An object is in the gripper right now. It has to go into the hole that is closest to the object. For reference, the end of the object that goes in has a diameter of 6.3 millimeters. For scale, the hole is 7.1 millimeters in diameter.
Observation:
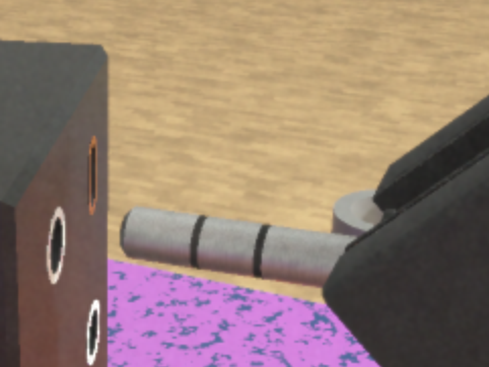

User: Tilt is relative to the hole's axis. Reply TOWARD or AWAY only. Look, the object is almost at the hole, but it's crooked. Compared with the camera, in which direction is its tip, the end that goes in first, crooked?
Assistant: AWAY
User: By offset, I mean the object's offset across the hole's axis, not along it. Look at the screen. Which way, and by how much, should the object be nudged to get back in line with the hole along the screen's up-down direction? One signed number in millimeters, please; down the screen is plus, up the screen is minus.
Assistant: +2 mm
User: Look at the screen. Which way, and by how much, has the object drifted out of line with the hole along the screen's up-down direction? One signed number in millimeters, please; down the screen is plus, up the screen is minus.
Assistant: -2 mm
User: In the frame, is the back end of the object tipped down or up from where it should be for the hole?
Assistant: down
